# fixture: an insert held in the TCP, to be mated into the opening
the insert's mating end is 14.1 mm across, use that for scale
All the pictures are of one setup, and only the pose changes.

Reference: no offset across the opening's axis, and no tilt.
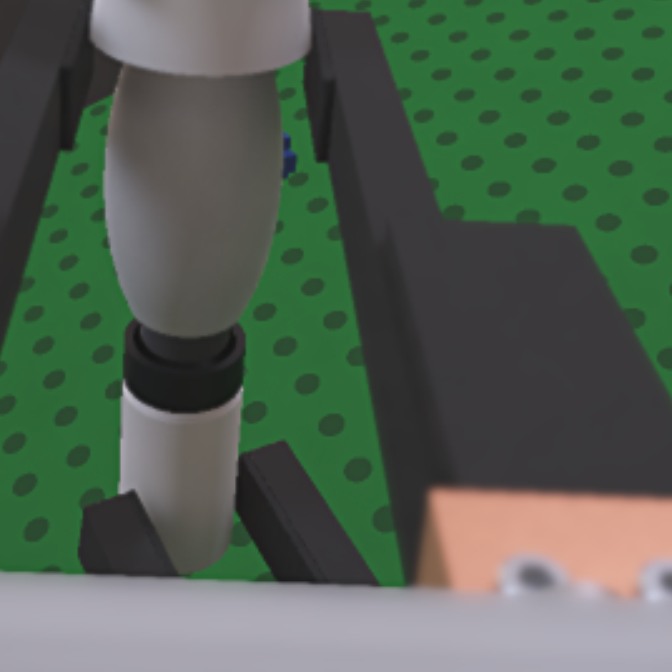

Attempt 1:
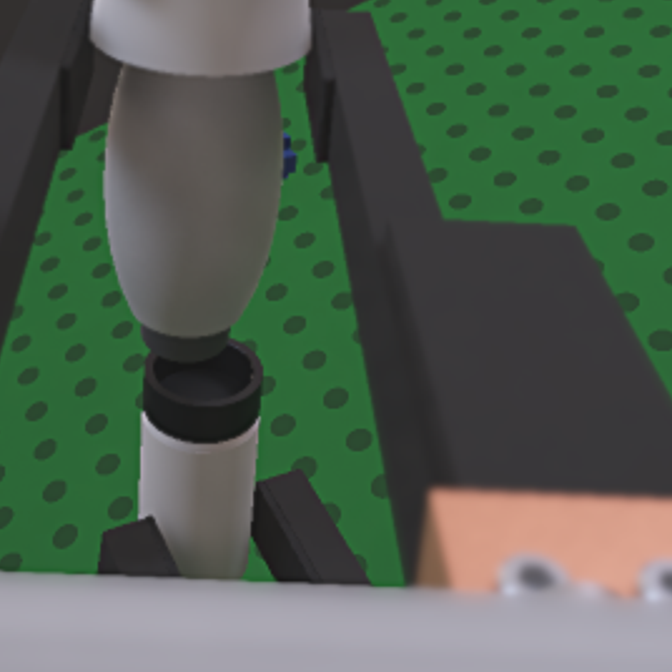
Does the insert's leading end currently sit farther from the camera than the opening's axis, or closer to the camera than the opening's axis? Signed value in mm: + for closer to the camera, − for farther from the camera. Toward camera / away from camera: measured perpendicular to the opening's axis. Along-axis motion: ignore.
2.0
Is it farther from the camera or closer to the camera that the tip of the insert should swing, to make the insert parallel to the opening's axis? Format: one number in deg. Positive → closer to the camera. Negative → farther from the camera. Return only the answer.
0.0
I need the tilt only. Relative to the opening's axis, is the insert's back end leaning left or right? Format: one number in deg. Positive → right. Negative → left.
0.0
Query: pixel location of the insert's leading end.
[185, 336]
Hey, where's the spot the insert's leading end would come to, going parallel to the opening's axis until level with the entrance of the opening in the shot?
[183, 374]

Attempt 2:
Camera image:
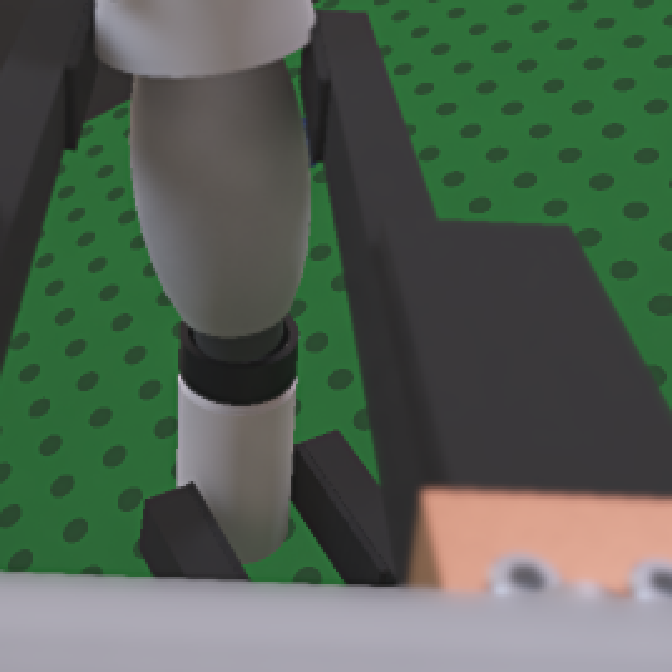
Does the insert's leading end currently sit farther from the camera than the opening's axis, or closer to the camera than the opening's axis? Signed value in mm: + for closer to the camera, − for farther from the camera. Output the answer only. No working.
2.8
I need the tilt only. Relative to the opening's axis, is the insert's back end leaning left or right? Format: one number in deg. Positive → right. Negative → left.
-7.1
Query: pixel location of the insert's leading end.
[239, 335]
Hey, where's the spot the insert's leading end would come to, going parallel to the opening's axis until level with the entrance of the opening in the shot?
[239, 341]

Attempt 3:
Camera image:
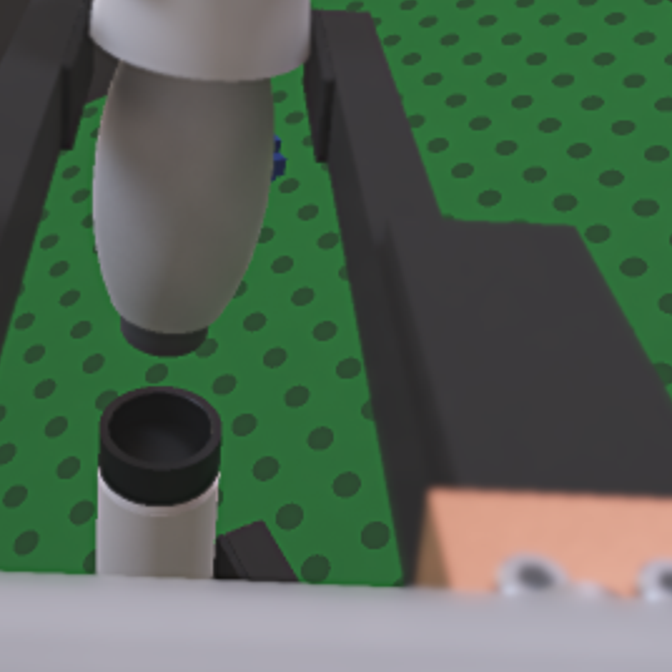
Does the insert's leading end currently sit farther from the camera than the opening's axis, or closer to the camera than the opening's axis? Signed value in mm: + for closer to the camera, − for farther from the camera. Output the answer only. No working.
-7.7
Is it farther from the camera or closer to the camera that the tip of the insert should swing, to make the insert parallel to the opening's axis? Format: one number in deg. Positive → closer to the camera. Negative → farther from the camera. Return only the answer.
0.4
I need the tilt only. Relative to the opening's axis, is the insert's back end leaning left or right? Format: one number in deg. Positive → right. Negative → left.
3.7
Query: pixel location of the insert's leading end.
[163, 330]
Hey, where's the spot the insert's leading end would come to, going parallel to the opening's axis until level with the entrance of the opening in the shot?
[160, 393]

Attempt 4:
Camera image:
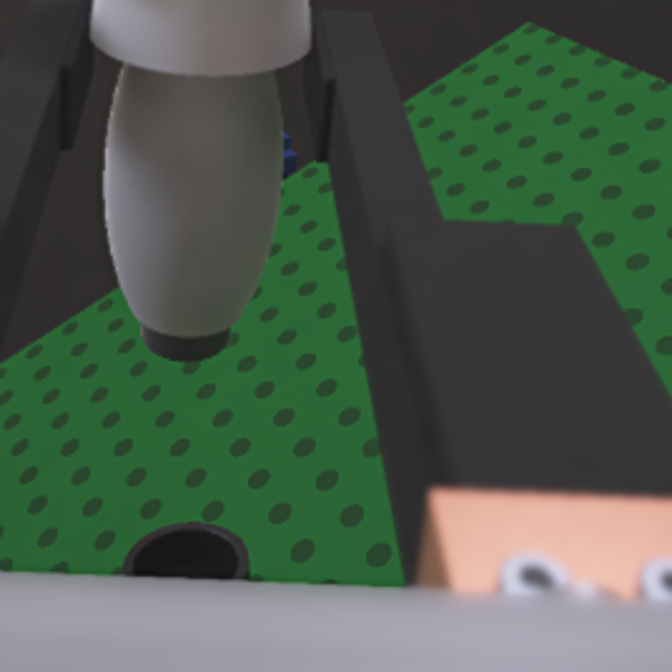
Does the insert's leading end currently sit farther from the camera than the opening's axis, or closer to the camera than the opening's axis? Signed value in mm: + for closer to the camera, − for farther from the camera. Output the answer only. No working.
-14.0
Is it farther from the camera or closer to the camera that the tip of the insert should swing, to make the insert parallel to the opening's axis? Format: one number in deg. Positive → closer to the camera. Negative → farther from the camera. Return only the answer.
7.6
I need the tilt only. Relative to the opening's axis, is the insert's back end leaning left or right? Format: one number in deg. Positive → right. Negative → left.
6.6
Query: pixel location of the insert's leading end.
[185, 336]
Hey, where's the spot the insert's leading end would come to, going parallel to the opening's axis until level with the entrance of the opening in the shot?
[199, 503]

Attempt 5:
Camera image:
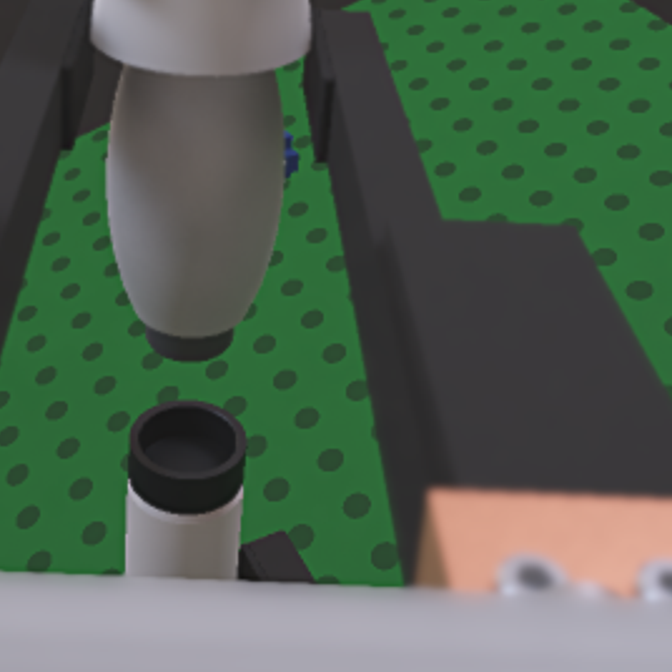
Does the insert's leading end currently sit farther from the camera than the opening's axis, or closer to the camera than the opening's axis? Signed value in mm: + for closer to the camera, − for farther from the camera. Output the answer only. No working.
0.1
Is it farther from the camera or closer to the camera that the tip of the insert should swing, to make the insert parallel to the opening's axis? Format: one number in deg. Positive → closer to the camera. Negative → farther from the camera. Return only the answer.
0.0
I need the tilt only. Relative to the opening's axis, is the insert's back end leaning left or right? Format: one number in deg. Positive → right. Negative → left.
-0.7
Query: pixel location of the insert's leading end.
[189, 336]
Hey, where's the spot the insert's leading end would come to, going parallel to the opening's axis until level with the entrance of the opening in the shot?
[184, 437]

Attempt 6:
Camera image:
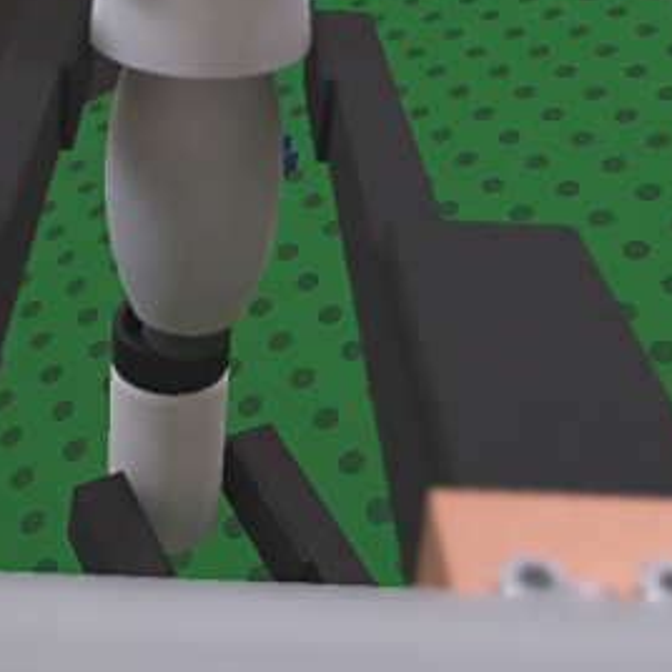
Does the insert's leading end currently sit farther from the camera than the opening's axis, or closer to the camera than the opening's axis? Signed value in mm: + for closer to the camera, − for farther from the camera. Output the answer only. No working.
3.7
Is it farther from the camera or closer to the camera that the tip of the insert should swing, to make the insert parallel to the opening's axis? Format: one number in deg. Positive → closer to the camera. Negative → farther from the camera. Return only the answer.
0.9
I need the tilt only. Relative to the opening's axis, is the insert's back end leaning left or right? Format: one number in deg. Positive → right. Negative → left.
-0.4
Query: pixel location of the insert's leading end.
[187, 333]
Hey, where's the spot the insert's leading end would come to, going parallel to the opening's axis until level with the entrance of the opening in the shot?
[187, 335]

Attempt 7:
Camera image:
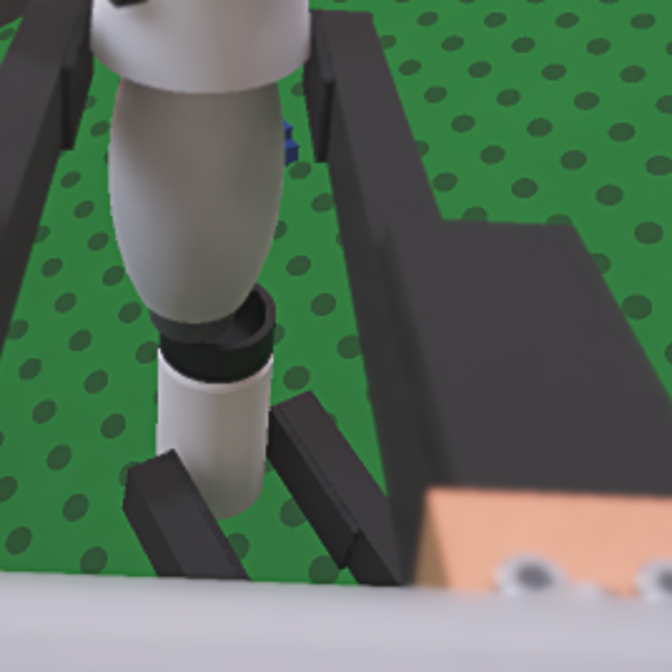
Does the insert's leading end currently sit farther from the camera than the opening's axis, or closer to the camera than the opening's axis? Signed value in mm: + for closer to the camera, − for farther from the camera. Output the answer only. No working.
2.2
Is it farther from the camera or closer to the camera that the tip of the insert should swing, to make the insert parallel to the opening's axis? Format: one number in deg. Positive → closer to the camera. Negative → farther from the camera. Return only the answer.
-0.1
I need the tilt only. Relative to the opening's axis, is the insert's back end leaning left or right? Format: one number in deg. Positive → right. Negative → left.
0.0
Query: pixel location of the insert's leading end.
[191, 314]
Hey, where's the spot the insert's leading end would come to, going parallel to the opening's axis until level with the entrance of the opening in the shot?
[191, 317]
